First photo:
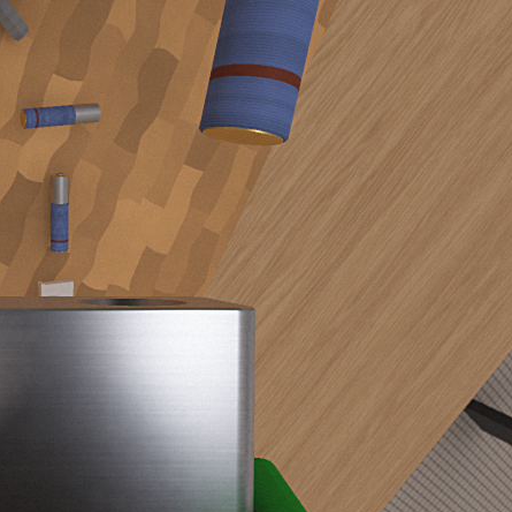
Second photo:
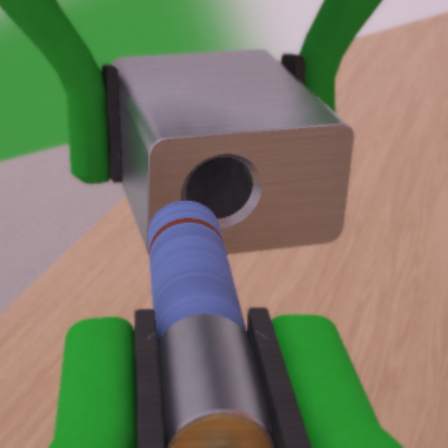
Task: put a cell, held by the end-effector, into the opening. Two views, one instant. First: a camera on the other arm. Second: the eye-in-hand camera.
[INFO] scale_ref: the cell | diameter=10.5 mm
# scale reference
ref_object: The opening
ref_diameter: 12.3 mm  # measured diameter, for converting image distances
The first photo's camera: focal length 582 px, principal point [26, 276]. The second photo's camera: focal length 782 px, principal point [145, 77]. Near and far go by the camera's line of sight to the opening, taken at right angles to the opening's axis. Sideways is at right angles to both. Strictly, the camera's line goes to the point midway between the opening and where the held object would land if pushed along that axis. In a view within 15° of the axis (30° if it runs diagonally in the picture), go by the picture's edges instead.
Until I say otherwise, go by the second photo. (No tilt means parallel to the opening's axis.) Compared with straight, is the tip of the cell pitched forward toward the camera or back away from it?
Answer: The tip is pitched back away from the camera.
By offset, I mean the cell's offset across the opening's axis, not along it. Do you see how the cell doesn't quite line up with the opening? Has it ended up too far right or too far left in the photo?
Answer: It's ended up too far left.
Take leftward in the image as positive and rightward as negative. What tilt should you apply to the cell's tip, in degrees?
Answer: 7°
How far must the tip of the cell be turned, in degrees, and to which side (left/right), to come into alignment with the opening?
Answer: 7 degrees, left
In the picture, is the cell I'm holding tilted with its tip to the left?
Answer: No
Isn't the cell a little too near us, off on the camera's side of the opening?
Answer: Yes
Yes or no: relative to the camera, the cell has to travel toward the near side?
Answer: No
